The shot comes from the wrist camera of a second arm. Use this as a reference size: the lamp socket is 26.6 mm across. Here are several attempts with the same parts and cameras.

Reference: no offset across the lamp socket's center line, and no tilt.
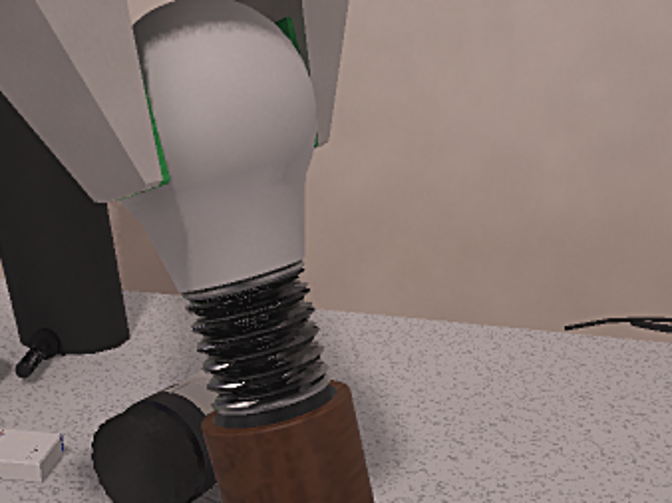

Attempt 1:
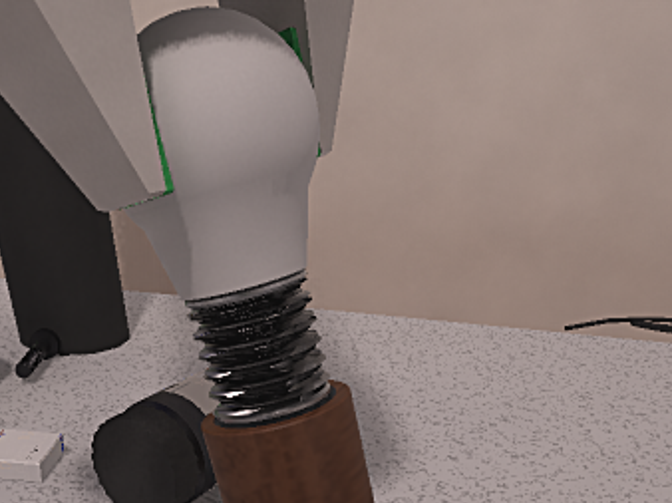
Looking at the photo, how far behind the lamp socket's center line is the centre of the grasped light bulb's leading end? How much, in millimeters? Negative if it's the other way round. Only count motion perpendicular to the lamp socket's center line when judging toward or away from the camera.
-0.2
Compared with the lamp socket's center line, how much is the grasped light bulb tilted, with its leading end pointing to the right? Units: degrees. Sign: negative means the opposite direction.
0
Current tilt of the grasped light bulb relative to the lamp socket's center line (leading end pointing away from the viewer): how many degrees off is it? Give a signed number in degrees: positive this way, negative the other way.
0
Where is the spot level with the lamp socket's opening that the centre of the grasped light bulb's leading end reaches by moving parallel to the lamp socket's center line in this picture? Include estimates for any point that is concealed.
[273, 405]
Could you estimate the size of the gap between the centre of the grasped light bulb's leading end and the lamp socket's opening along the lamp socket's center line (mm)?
0.2

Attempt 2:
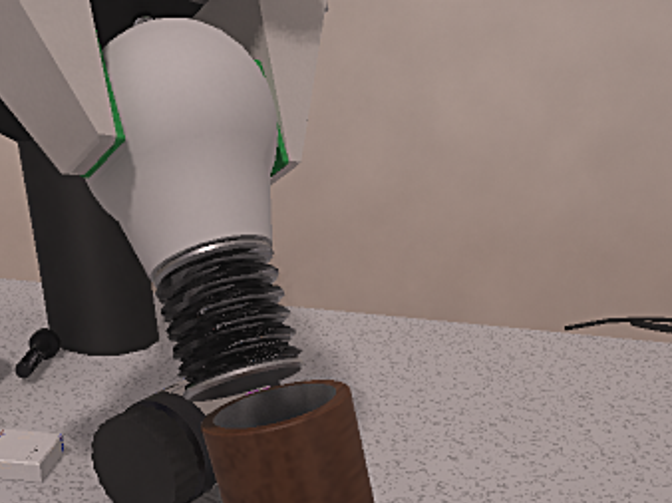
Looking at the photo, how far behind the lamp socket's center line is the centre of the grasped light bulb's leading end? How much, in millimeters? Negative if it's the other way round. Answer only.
-4.6
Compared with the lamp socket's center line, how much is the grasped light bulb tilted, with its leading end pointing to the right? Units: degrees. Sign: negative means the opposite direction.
1
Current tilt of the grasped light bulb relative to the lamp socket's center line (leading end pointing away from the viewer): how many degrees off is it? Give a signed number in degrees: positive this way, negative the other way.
-21
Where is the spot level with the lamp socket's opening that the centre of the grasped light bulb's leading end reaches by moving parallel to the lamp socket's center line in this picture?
[253, 416]
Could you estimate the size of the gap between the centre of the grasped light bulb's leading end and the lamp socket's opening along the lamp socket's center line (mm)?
6.9

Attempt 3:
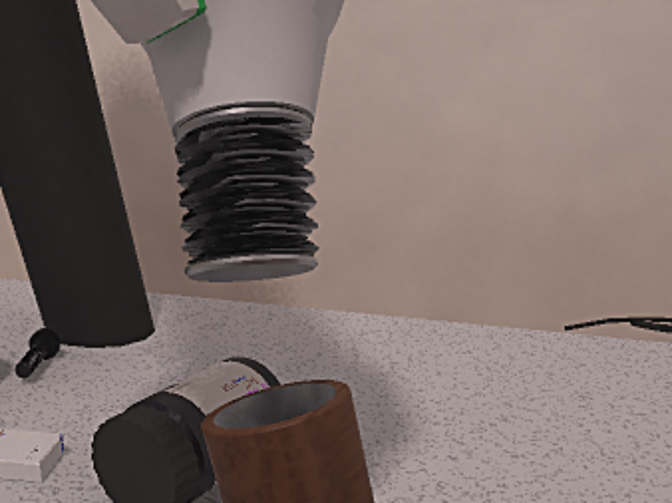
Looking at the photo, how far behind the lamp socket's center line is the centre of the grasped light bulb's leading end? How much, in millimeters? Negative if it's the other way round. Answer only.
-8.5
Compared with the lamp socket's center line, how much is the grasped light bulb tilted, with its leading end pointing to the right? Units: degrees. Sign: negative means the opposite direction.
-11
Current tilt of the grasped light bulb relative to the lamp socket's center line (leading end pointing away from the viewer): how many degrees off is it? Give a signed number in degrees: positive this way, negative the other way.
-12
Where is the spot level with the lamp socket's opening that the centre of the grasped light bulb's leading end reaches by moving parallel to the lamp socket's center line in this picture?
[286, 413]
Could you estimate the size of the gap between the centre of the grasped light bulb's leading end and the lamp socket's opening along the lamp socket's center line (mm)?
28.2

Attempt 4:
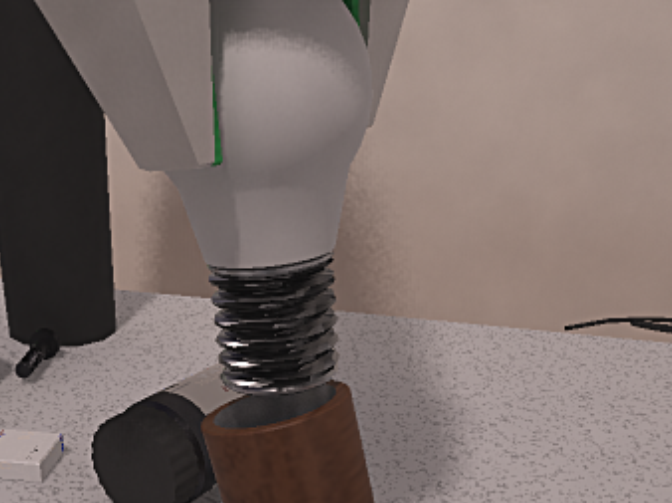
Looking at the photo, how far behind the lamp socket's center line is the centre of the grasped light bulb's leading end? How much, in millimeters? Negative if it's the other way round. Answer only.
4.5
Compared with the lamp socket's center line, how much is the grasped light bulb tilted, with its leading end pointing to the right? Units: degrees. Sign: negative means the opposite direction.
-8
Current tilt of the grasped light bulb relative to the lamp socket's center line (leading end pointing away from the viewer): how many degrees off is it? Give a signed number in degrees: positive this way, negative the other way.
7
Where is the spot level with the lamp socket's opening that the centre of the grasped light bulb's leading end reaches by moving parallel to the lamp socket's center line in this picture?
[285, 396]
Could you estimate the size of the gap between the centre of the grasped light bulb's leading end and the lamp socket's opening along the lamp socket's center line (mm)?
4.8

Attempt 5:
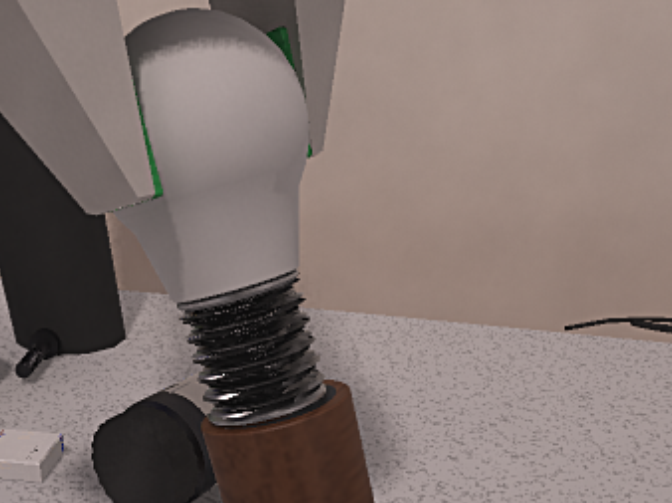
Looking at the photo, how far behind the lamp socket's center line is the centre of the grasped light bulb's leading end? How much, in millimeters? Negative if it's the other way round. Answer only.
-1.8
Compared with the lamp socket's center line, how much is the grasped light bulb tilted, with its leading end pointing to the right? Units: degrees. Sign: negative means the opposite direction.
1
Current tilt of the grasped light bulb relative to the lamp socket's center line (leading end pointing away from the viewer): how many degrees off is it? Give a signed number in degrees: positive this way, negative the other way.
-1
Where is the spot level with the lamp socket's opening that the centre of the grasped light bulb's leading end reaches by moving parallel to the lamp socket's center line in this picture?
[268, 408]
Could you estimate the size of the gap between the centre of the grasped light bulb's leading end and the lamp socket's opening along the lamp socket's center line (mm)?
0.4
